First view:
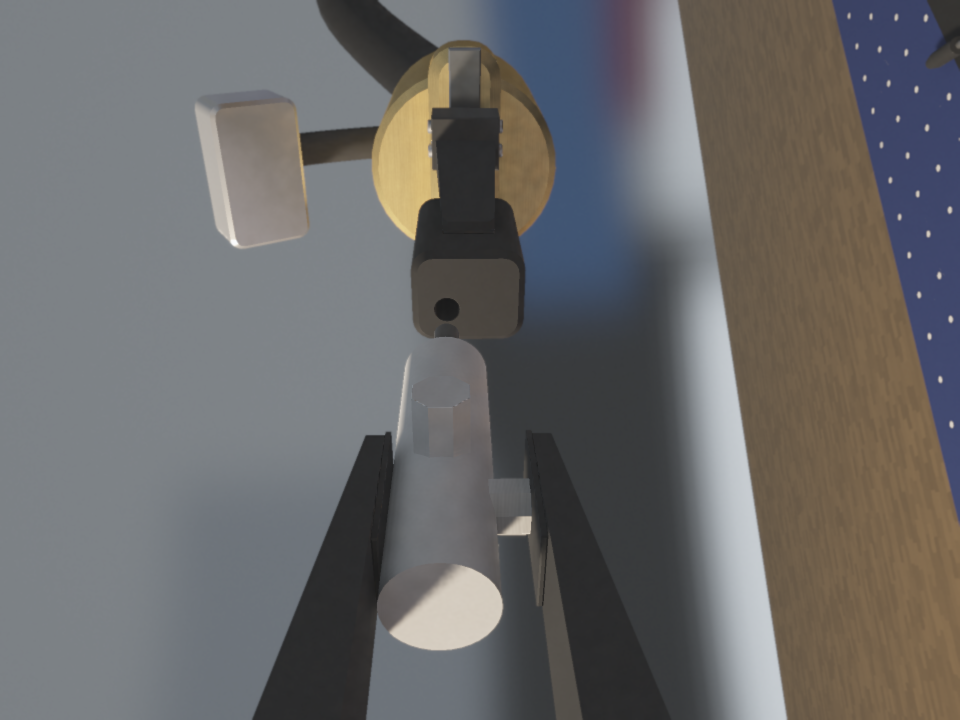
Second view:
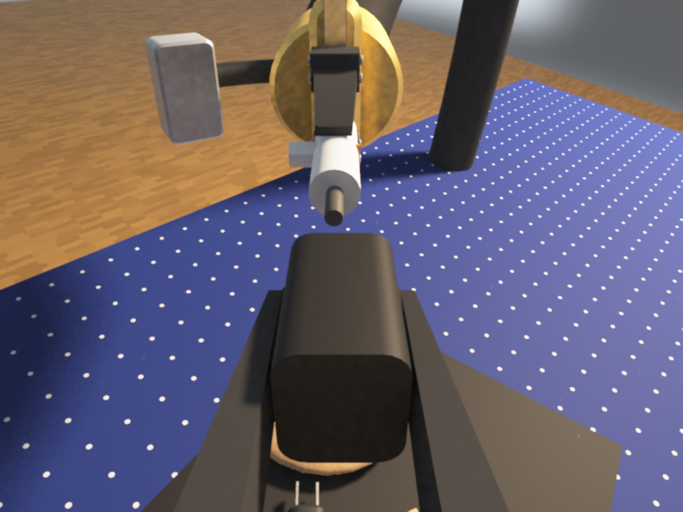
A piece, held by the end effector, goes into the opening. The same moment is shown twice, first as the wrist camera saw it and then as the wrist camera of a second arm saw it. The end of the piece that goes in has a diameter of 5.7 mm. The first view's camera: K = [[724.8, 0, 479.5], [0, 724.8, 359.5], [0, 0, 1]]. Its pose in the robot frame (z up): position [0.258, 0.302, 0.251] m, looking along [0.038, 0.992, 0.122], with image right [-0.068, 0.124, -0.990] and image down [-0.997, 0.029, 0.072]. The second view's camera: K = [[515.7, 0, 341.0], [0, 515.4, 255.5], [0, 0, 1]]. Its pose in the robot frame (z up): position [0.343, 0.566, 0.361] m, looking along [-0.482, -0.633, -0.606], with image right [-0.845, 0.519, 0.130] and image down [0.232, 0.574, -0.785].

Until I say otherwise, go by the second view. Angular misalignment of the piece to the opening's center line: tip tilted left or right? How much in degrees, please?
0°
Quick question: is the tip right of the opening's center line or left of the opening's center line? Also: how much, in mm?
Left, 5.2 mm
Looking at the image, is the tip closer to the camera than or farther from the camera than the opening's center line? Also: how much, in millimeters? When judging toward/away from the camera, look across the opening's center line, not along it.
Farther, 0.1 mm
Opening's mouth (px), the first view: [447, 309]
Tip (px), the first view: [446, 334]
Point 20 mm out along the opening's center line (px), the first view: [446, 347]
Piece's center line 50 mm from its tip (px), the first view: [443, 476]
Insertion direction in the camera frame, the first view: [-0.03, -0.50, 0.87]
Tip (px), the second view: [333, 218]
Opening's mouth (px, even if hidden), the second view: [353, 261]
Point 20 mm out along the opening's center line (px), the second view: [352, 223]
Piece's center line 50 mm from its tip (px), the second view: [335, 155]
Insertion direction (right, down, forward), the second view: [0.00, 0.53, -0.85]
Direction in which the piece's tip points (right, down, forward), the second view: [0.00, 0.53, -0.85]
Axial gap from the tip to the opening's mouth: 23.5 mm
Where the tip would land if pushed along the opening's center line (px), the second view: [332, 261]
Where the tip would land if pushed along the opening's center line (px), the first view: [447, 290]
